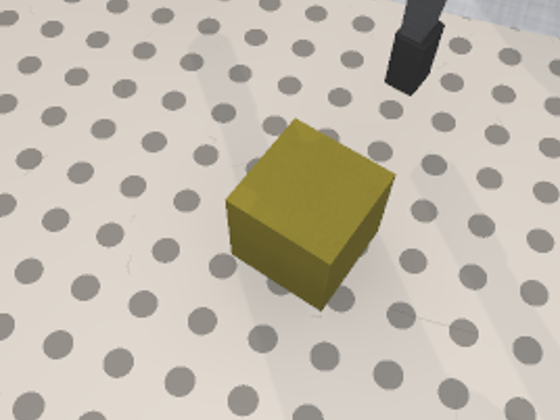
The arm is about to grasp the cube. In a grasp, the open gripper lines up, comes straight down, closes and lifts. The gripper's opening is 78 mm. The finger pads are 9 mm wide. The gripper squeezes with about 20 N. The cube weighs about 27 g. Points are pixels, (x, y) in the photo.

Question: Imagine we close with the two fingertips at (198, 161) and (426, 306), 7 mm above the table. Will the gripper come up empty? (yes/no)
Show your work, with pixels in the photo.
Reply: Way in: clear.
The fingers overlap it by 24 mm from their tips.
Width at the pads: 30 mm
Once gripped, the pads press on it head-on.
Weight: about 27 g
Center of mass: (308, 216), 0 mm horizontally from the middle of where it's gripped
The pads can hold that.
Answer: no
